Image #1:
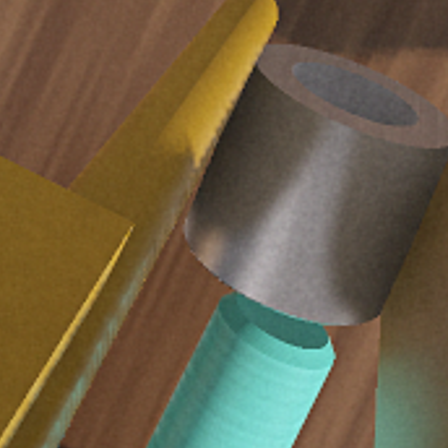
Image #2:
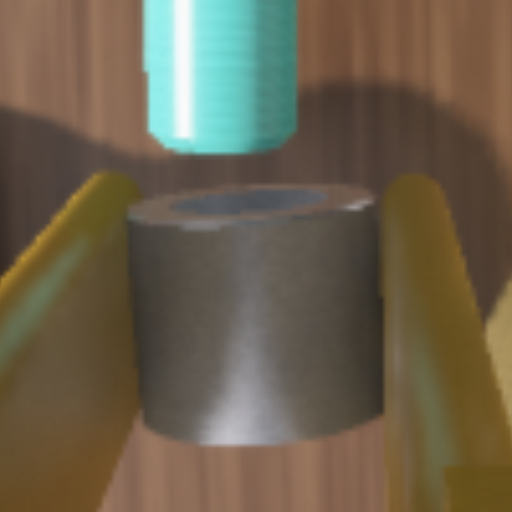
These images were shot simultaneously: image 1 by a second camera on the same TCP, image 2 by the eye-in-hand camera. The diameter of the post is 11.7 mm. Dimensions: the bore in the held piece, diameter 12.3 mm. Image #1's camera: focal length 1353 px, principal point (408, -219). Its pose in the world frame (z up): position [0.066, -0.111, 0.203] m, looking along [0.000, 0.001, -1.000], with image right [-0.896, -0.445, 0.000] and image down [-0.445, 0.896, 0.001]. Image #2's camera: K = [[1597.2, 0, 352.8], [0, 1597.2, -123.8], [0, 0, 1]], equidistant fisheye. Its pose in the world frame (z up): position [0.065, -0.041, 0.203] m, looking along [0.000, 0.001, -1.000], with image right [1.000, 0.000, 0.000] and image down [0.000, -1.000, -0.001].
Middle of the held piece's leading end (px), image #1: (284, 263)
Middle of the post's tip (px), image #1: (282, 318)
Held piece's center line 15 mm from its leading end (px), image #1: (347, 113)
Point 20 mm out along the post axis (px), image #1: (380, 121)
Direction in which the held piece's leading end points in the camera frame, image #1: [-0.38, 0.92, 0.06]
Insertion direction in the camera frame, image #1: [-0.44, 0.90, 0.00]
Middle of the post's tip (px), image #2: (223, 143)
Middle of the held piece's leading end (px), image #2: (249, 201)
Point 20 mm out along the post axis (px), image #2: (226, 386)
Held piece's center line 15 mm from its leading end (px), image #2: (263, 386)
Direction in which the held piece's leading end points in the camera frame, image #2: [-0.07, -1.00, 0.06]
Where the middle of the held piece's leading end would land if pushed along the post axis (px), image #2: (249, 143)
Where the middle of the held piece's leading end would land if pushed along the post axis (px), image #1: (262, 309)
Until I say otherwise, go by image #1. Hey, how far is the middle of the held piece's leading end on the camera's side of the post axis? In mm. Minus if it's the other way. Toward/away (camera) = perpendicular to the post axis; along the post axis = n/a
0
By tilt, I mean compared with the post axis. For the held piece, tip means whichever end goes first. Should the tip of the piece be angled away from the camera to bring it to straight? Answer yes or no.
no
